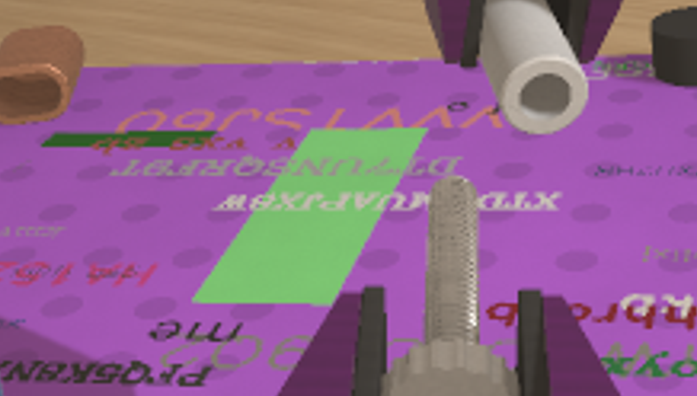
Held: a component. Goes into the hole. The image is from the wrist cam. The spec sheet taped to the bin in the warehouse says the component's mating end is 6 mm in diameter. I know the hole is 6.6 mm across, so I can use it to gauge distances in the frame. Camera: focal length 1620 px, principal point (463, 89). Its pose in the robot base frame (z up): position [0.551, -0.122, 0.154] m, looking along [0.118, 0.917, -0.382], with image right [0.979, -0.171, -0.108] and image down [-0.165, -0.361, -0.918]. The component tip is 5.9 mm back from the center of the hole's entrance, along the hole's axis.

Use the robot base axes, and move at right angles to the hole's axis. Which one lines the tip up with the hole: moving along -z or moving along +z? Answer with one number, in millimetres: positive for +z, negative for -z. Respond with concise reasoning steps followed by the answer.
Move right ≈ 14.8 mm, along [0.97, -0.03, 0.24]
Move farther from the camera ≈ -4.4 mm, along [0.25, 0.13, -0.96]
z: 14.8 × 0.24 + -4.4 × -0.96 = 7.8 mm
Answer: +7.8
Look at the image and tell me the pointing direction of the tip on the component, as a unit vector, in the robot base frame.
[0.19, 0.98, 0.10]
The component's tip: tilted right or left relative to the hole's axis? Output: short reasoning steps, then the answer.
Tip at (453, 195)
30 mm back along its center line: (451, 348)
If it were straight, that would be at (504, 347)
The difference has a component of 49.8 px left
At about 9.54 px/mm, that's 49.8 / 9.54 = 5.2 mm
Its rear end leans asin(5.2 / 30) = 10° that way, so its tip points right
Answer: Right
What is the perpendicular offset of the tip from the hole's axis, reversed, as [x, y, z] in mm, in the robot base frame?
[13.2, -1.0, 7.9]
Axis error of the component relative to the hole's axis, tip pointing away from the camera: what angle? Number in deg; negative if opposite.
+4
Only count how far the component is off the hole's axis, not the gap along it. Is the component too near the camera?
No
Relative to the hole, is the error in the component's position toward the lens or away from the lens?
Away from the lens
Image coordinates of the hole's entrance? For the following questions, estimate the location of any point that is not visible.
(545, 97)
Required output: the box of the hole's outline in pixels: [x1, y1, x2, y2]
[519, 73, 571, 120]
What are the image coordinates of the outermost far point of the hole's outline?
(553, 118)
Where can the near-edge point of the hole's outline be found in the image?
(537, 75)
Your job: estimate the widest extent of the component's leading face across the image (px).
47 px
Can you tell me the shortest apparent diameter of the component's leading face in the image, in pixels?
40 px
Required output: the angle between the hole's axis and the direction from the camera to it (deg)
32 degrees
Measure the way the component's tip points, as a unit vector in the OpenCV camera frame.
[0.00, -0.48, 0.88]
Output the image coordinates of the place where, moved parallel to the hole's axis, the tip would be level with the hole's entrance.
(445, 169)
